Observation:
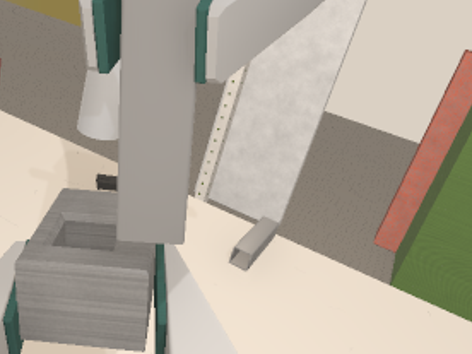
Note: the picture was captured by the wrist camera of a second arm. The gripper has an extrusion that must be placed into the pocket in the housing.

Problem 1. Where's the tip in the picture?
(151, 227)
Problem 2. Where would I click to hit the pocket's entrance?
(87, 230)
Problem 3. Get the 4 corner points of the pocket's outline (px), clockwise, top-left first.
(65, 215), (121, 219), (112, 247), (50, 242)
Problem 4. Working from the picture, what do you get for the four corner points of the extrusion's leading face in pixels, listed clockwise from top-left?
(122, 210), (184, 215), (184, 245), (115, 240)
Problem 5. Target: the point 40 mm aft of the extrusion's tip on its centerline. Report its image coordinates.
(160, 50)
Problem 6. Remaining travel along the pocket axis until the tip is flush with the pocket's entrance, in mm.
8 mm
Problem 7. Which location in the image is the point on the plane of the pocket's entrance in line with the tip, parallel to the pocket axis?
(149, 258)
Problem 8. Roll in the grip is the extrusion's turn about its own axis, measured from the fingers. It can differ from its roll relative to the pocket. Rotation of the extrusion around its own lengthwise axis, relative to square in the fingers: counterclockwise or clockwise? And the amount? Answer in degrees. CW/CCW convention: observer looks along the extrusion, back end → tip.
Counterclockwise, 13°
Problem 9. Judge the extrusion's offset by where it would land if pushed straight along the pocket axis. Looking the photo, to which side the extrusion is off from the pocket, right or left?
Right
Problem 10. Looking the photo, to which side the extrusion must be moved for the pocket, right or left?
Left
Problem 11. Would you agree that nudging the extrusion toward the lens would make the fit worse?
Yes
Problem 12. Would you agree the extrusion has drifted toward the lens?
Yes
